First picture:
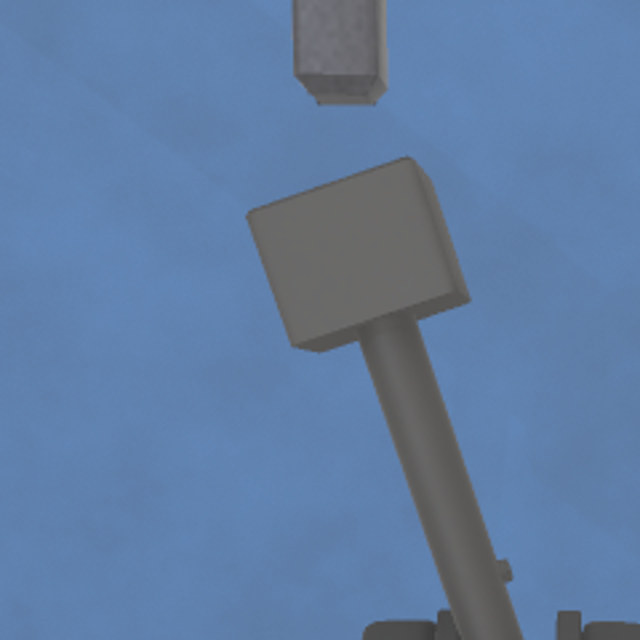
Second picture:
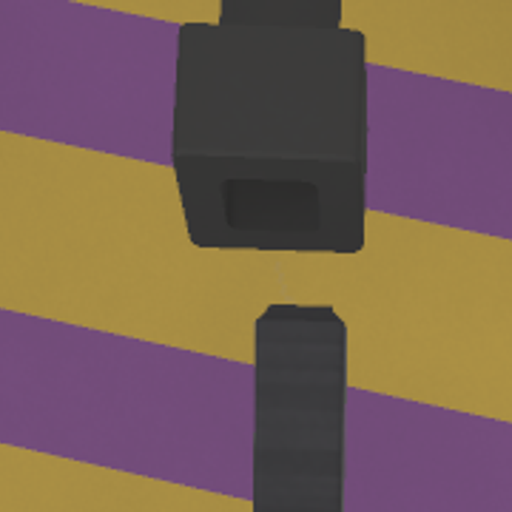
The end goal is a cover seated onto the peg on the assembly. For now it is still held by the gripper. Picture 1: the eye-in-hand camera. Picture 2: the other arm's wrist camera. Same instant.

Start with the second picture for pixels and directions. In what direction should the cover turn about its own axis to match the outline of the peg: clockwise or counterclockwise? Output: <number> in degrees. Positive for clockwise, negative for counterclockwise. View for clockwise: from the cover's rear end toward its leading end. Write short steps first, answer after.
Across its leading end, its midline runs from [180, 202] to [362, 209]
Matched to the peg, that would run from [180, 202] to [362, 209]
So it's rolled about 0°
Answer: 0

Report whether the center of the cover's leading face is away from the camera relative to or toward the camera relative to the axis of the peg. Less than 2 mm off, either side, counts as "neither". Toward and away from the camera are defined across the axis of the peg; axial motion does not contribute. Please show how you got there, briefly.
The second picture: leading end at [271, 206], peg at [302, 309]
The first picture: leading end at [341, 194], peg at [342, 100]
Let g be the gap along the axis, d the offset away from the second picture's camera, and s the offset to the right in the second picture
s ≈ -2.3 mm
In the second picture it looks 7.1 mm out along the axis: 0.99 g - 0.15 d = 7.1
In the first picture it looks -0.2 mm across the axis (right is positive): 0.97 d + 0.23 s = -0.2
Solving: g = 7.2 mm, d = 0.3 mm
Answer: neither

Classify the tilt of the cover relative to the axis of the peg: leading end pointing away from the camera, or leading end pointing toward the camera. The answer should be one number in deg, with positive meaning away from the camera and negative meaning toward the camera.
-18

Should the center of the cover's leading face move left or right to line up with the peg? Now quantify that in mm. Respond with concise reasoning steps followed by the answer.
Leading end at [271, 206], peg at [302, 309]
Gap along the axis ≈ 7.2 mm
Pushed straight on, it lands at [270, 308]
Its miss has a component of 32.4 px left
Scale that way ≈ 13.79 px/mm
Offset = 32.4 / 13.79 = 2.3 mm
Answer: 2.3 mm right
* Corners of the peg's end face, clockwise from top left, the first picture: [307, 94], [367, 94], [376, 106], [318, 105]
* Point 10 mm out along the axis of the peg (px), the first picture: [345, 235]
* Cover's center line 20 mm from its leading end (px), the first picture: [427, 448]
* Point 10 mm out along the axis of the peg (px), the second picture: [304, 167]
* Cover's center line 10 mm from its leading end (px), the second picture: [277, 82]
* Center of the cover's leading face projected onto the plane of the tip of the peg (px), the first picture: [339, 94]
